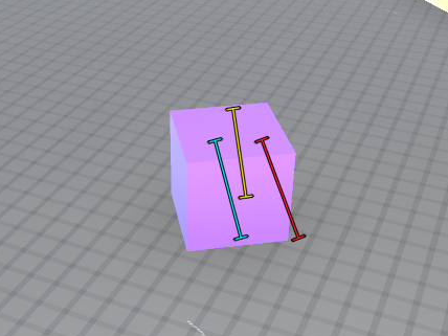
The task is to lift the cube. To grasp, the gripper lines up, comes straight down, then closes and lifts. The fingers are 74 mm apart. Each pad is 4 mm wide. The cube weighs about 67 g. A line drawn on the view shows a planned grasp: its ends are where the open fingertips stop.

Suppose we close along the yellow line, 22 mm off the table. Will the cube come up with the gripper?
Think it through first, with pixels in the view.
Open fingertips: (233, 108) and (245, 196)
Way in: a finger hits the cube at (252, 154).
Answer: No.
